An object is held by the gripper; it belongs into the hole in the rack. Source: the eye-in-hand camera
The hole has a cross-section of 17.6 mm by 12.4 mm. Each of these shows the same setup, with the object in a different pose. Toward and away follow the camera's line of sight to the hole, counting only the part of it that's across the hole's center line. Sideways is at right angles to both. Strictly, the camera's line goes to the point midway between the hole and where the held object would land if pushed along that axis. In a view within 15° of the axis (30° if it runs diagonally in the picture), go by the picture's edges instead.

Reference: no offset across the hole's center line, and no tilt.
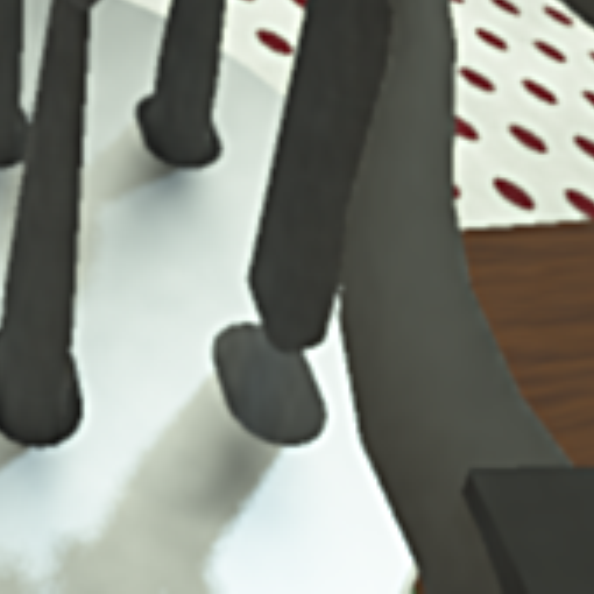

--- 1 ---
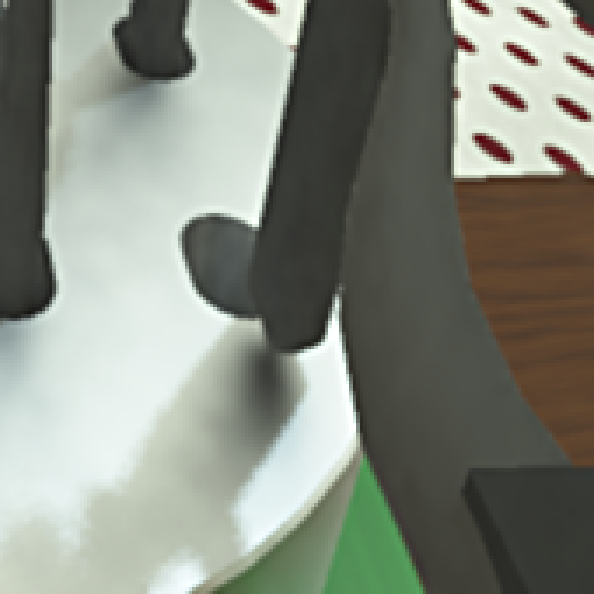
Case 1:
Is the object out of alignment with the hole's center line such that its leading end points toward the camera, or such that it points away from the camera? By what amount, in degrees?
0°
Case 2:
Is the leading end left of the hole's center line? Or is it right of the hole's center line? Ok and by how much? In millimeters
Right, 7.1 mm
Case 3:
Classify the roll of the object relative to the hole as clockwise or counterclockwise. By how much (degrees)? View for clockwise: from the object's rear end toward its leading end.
0°

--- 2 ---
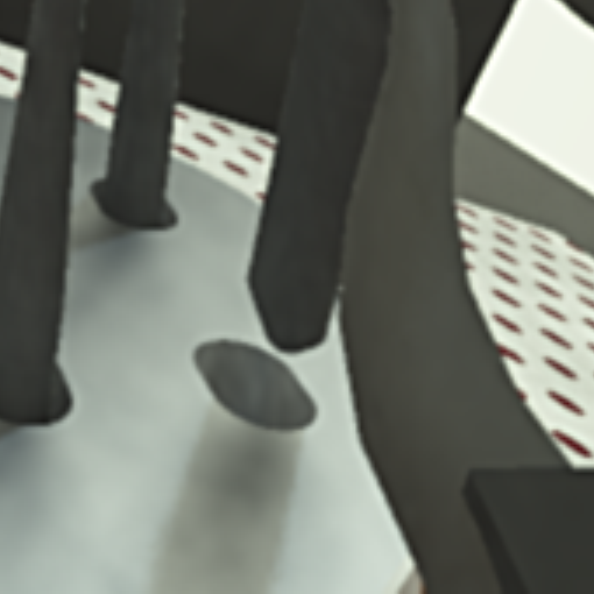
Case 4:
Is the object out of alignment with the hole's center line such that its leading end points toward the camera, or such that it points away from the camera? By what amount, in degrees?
Away, 19°
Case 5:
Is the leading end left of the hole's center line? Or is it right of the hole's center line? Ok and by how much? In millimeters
Right, 2.2 mm
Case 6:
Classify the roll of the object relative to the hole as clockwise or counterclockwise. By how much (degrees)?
Clockwise, 4°

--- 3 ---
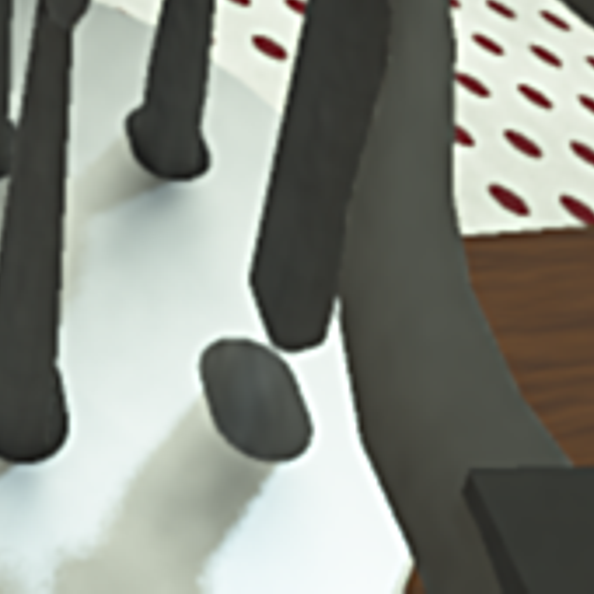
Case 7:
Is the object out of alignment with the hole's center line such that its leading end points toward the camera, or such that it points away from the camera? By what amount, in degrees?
0°
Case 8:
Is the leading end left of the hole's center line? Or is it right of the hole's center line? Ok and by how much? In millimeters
Right, 1.2 mm
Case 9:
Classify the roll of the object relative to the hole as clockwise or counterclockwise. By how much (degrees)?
0°

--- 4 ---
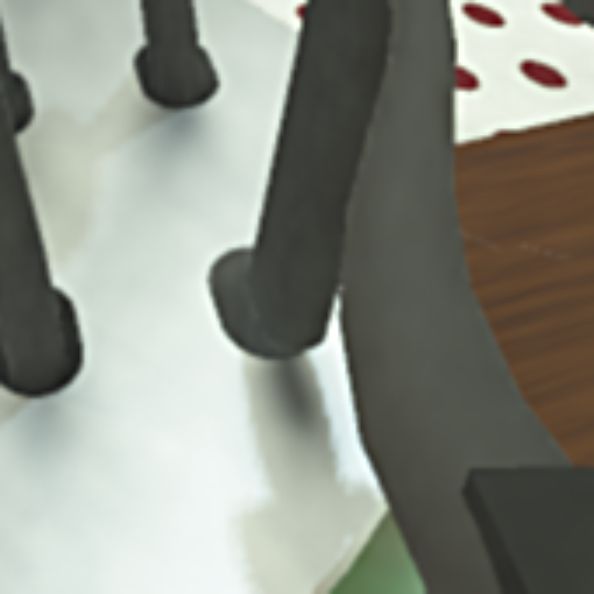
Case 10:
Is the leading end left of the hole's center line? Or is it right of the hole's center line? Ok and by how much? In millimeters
Right, 1.9 mm
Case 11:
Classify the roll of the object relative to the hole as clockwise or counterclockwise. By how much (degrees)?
0°

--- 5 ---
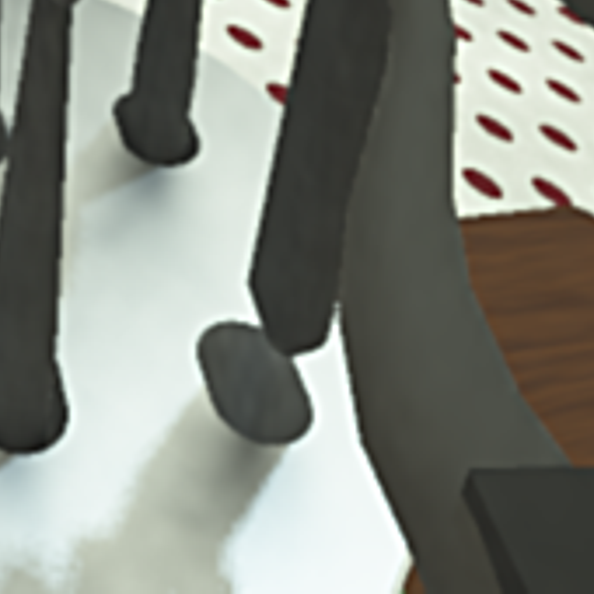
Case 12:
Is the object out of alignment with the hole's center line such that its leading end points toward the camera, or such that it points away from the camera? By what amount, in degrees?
0°
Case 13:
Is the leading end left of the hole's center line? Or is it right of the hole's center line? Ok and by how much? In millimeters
Right, 1.8 mm
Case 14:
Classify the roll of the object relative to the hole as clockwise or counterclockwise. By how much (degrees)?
0°

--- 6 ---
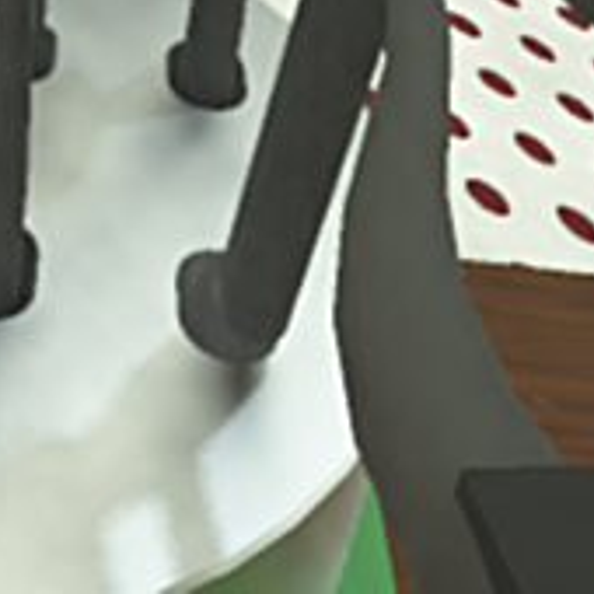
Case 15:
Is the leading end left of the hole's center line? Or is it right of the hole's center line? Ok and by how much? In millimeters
Right, 2.6 mm
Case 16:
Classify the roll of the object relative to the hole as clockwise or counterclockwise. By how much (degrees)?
0°

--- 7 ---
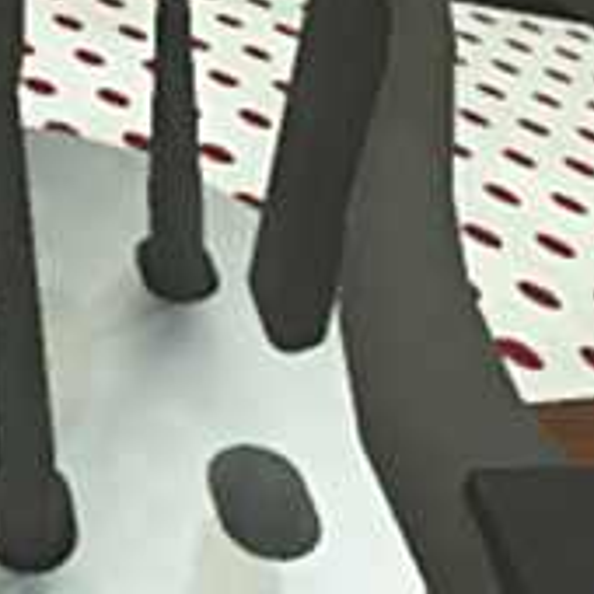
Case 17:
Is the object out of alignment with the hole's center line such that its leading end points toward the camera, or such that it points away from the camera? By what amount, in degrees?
Away, 9°
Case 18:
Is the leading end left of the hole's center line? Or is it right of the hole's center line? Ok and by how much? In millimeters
Right, 1.9 mm
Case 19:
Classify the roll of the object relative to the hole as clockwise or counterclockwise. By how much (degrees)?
Counterclockwise, 1°
